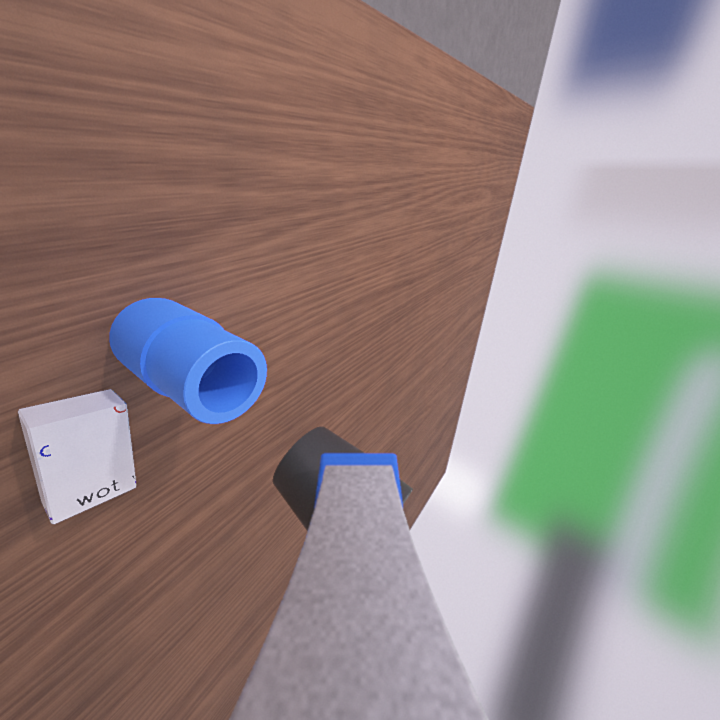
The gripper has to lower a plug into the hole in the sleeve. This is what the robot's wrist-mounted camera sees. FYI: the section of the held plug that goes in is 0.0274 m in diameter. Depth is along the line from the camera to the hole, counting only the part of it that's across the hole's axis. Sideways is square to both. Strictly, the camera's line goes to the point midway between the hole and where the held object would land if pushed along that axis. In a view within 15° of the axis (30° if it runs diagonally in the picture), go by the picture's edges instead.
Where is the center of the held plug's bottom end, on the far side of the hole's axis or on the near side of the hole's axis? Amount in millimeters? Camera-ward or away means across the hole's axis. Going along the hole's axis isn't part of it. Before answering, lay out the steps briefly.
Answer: Leading end at [301, 456], hole at [230, 383]
Gap along the axis ≈ 53.8 mm
Pushed straight in, it lands at [211, 392]
Its miss has a component of 8.6 px to the near side
Scale that way ≈ 1.88 px/mm
Offset = 8.6 / 1.88 = 4.6 mm
So: near side, 4.6 mm

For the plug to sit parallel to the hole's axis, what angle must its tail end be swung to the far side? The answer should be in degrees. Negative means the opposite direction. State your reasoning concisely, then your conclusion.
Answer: Leading end at [301, 456]
10 mm back along its center line: [323, 476]
If it were straight, that would be at [324, 471]
The difference has a component of 2.8 px to the far side
At about 1.45 px/mm, that's 2.8 / 1.45 = 1.9 mm
Its tail end leans asin(1.9 / 10) = 11° that way, so its leading end points to the near side
So: -11
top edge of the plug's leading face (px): [325, 427]
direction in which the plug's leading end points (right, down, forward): [-0.76, -0.52, 0.39]
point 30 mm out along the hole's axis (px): [275, 411]
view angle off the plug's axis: 70°
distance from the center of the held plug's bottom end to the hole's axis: 8.6 mm
